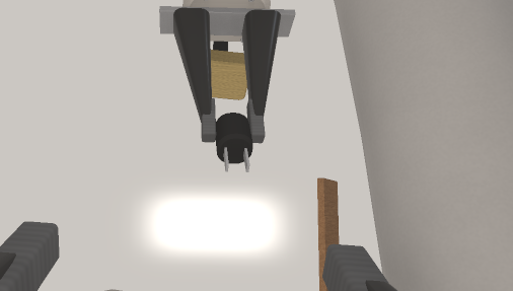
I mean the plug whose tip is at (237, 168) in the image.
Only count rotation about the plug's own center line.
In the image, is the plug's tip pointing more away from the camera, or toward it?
Toward

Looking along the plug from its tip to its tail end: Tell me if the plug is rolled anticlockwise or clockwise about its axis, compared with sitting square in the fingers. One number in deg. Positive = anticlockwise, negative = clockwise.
0
